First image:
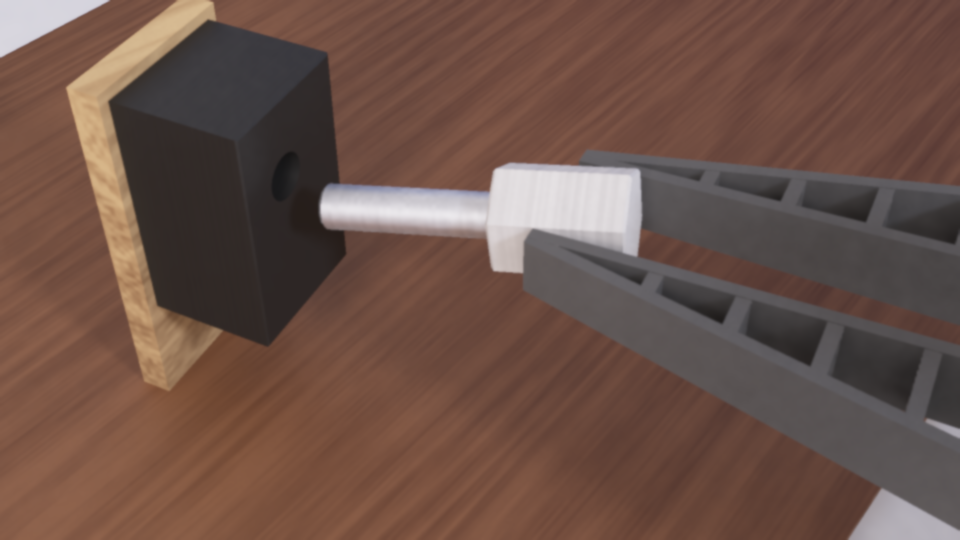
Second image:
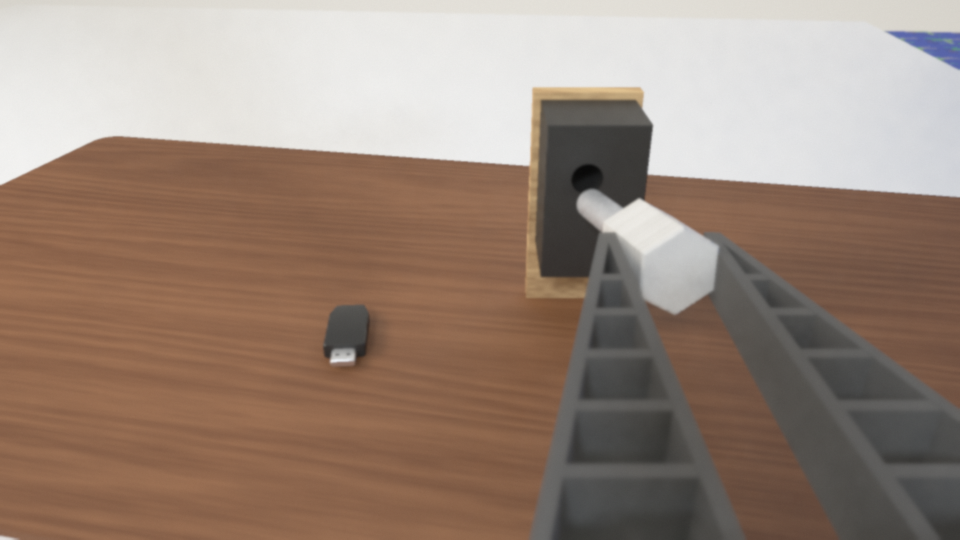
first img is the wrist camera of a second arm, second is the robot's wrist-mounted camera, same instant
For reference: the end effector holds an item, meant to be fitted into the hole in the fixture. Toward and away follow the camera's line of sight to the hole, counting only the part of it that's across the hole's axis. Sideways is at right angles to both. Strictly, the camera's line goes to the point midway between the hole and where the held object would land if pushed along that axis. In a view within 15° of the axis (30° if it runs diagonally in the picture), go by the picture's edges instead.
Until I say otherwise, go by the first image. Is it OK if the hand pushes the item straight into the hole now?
No. Tilt the item's tail end 14 degrees down in the image and 4 degrees toward the camera, pivoting on its leading end. Shift the item 3.1 mm up in the image and 3.1 mm toward the camera. Then slide it straight in.
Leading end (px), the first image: (326, 206)
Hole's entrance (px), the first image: (285, 176)
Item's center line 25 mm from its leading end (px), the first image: (448, 213)
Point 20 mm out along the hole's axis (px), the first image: (375, 204)
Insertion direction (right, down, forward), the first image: [-0.90, -0.29, 0.32]
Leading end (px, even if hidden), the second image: (589, 202)
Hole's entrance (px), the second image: (587, 179)
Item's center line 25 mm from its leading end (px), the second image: (621, 227)
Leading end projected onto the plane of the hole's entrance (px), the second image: (586, 192)
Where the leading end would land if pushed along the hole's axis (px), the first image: (288, 193)
